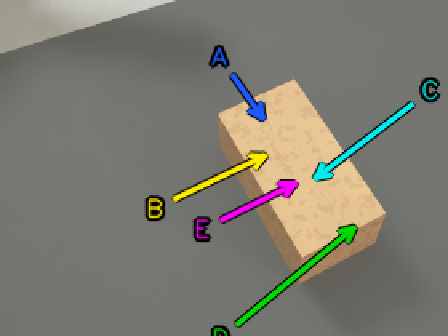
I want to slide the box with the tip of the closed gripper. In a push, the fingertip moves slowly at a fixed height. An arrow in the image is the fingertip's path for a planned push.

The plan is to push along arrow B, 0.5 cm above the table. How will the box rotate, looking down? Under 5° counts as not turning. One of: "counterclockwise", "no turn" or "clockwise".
clockwise

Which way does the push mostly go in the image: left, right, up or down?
right
